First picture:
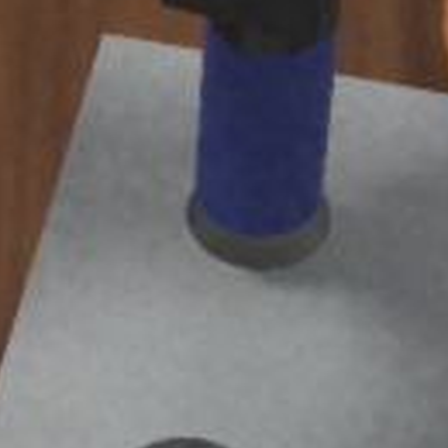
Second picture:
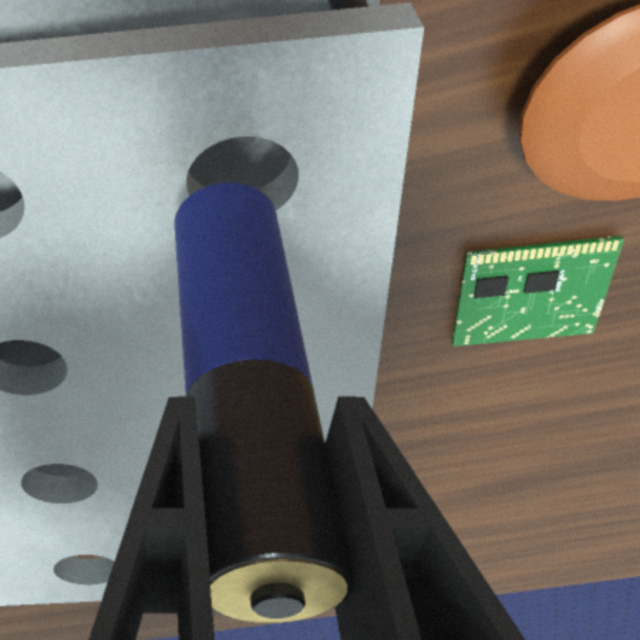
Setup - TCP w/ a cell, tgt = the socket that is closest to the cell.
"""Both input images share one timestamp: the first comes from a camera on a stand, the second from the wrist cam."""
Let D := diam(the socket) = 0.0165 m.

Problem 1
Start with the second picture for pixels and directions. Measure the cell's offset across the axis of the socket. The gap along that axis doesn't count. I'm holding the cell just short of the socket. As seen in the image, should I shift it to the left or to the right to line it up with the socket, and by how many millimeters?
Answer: To the right, 3.3 mm
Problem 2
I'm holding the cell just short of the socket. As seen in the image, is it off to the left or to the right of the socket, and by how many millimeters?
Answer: To the left, 3.3 mm
